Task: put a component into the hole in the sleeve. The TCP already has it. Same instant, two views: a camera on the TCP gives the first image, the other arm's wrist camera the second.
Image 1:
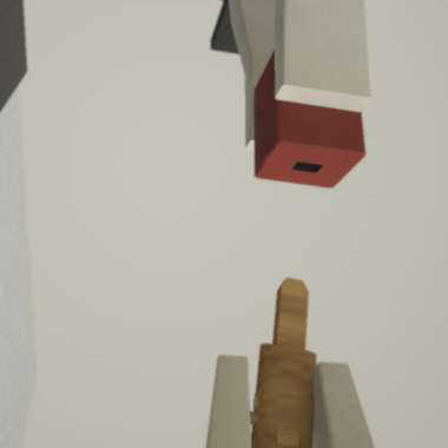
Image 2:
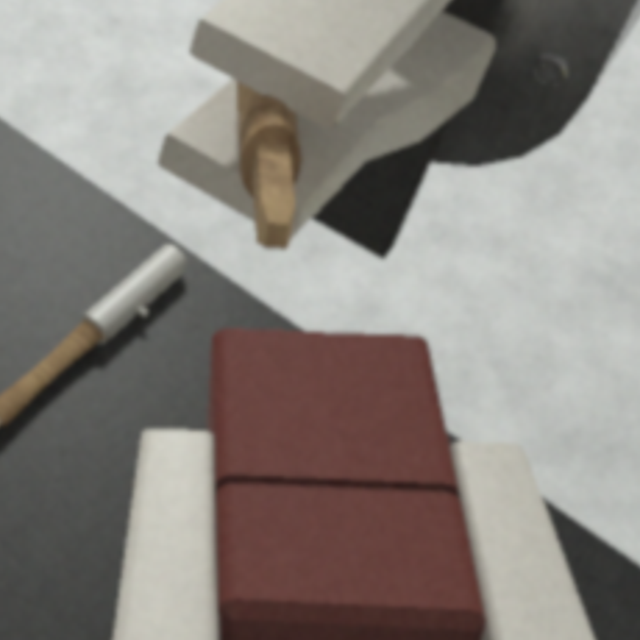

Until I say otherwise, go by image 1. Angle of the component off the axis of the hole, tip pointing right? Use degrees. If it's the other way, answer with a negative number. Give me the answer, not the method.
5
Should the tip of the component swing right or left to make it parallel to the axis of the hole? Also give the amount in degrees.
left, 5 degrees
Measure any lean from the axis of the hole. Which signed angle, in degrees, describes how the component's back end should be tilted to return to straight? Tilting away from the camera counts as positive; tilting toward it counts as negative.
+3°
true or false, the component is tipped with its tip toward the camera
false
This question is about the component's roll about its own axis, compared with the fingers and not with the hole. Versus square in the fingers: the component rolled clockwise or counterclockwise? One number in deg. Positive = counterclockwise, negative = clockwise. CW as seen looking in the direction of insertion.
-9
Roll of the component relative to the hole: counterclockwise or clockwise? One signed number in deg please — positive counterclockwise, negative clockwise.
3
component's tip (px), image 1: [293, 280]
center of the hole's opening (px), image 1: [307, 167]
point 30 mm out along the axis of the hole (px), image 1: [313, 313]
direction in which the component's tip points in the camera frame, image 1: [0.18, -0.86, 0.48]
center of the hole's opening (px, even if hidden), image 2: [311, 408]
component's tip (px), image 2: [276, 236]
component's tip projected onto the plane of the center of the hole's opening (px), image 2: [294, 434]
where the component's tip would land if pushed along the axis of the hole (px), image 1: [290, 167]
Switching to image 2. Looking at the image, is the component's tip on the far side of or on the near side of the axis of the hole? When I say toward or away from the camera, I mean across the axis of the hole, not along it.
far side
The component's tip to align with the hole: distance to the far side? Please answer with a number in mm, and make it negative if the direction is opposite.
-3
